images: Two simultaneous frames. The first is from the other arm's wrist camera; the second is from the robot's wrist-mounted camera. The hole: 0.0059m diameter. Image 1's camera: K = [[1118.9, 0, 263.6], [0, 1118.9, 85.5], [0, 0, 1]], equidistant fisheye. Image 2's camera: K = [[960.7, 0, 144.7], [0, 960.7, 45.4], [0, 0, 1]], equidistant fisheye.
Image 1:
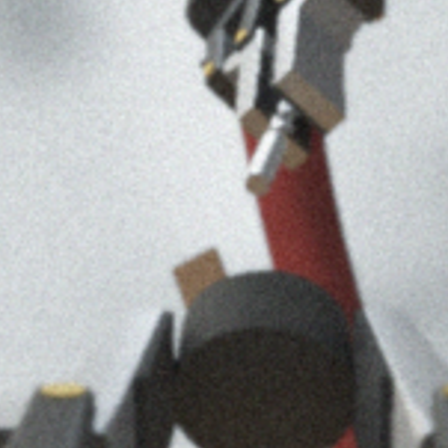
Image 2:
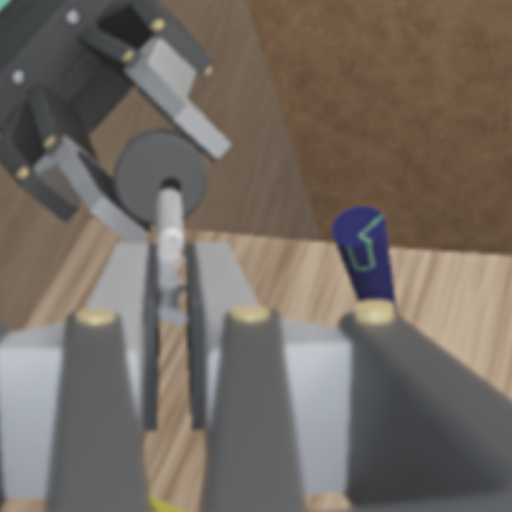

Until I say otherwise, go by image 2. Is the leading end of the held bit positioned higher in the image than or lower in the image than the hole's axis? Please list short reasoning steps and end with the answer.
Leading end at (169,200), hole at (171,186)
Gap along the axis ≈ 56.3 mm
Pushed straight in, it lands at (169,173)
Its miss has a component of 13.4 px toward the top of the picture
Scale that way ≈ 3.41 px/mm
Offset = 13.4 / 3.41 = 3.9 mm
Answer: Higher

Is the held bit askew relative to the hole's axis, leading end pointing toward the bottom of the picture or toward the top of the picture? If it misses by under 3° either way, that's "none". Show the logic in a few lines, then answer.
Leading end at (169,200)
50 mm back along its center line: (171,283)
If it were straight, that would be at (169,238)
The difference has a component of 45.9 px toward the bottom of the picture
At about 5.37 px/mm, that's 45.9 / 5.37 = 8.5 mm
Its rear end leans asin(8.5 / 50) = 10° that way, so its leading end points toward the top of the picture
Answer: Up

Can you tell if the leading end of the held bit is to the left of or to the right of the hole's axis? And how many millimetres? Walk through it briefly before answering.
Leading end at (169,200), hole at (171,186)
Gap along the axis ≈ 56.3 mm
Pushed straight in, it lands at (169,173)
Its miss has a component of 1.9 px to the left
Scale that way ≈ 3.45 px/mm
Offset = 1.9 / 3.45 = 0.6 mm
Answer: 0.6 mm left

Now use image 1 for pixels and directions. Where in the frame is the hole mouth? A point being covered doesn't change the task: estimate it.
(260,355)

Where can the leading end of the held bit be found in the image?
(255,184)

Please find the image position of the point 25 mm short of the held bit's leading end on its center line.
(272,148)

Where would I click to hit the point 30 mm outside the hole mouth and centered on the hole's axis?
(265,262)

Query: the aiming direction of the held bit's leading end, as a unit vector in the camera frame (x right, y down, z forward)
[-0.15, 0.25, -0.96]

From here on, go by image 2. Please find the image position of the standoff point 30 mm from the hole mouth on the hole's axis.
(171,201)

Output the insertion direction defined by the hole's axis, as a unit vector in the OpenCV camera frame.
[0.02, 0.02, 1.00]

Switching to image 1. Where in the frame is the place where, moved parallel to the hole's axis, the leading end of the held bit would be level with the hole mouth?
(244,340)

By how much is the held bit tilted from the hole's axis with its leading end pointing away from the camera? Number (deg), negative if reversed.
-7

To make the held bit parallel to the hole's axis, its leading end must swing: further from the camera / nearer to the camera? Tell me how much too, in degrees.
7° further
